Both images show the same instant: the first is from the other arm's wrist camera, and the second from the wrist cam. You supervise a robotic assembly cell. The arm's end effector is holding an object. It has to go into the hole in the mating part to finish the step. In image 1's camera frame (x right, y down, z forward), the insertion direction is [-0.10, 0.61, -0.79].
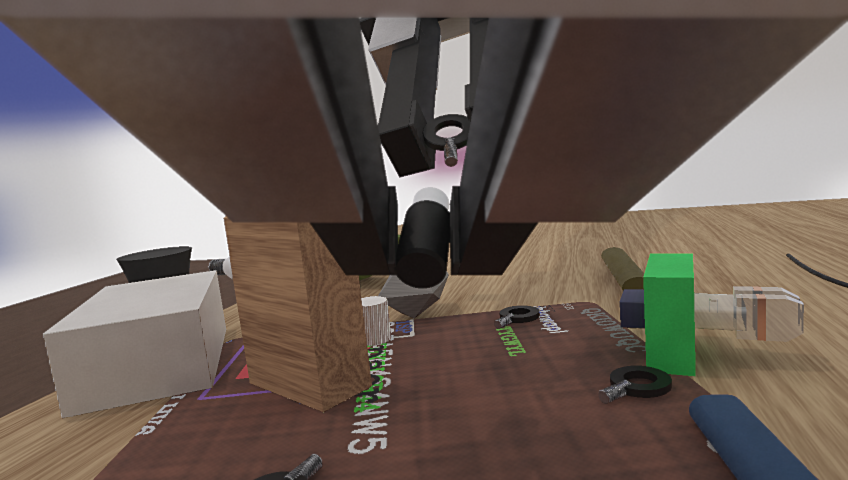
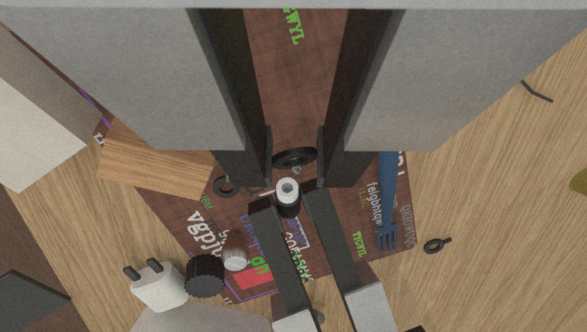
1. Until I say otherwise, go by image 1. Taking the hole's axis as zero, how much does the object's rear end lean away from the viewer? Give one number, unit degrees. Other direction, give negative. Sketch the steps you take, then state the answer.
Leading end at (451, 161)
20 mm back along its center line: (449, 130)
If it were straight, that would be at (454, 137)
The difference has a component of 6.3 px toward the viewer
At about 2.32 px/mm, that's 6.3 / 2.32 = 2.7 mm
Its rear end leans asin(2.7 / 20) = 8° that way, so its leading end points away from the viewer
So: -8
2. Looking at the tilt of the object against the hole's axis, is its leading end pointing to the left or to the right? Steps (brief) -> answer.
Leading end at (451, 161)
20 mm back along its center line: (449, 130)
If it were straight, that would be at (454, 137)
The difference has a component of 6.3 px to the left
At about 2.54 px/mm, that's 6.3 / 2.54 = 2.5 mm
Its rear end leans asin(2.5 / 20) = 7° that way, so its leading end points to the right
So: right
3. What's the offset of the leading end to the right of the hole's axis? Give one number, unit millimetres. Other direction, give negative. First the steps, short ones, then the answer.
Leading end at (451, 161), hole at (431, 201)
Gap along the axis ≈ 24.1 mm
Pushed straight in, it lands at (446, 197)
Its miss has a component of 14.5 px to the right
Scale that way ≈ 3.01 px/mm
Offset = 14.5 / 3.01 = 4.8 mm
So: 4.8
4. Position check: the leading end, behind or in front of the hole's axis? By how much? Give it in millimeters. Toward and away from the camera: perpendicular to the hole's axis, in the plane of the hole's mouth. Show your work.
Image 1: leading end at (451, 161), hole at (431, 201)
Image 2: leading end at (297, 169), hole at (287, 187)
Let g be the gap along the axis, d the offset away from image 1's camera, and s the offset to the right in image 1
s ≈ 4.8 mm
In image 1 it looks 15.6 mm out along the axis: 0.56 g - 0.83 d + 0.02 s = 15.6
In image 2 it looks 8.2 mm out along the axis: 0.37 g + 0.87 d + 0.34 s = 8.2
Solving: g = 23.8 mm, d = -2.6 mm
So: in front, 2.6 mm
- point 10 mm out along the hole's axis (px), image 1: (433, 186)
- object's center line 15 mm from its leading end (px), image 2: (295, 161)
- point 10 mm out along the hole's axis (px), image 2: (286, 180)
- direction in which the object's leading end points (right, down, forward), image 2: [0.07, 0.25, 0.97]
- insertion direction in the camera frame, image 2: [0.01, 0.42, 0.91]
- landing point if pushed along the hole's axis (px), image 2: (297, 187)
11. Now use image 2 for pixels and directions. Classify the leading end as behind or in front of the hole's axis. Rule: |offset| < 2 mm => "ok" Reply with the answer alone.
ok
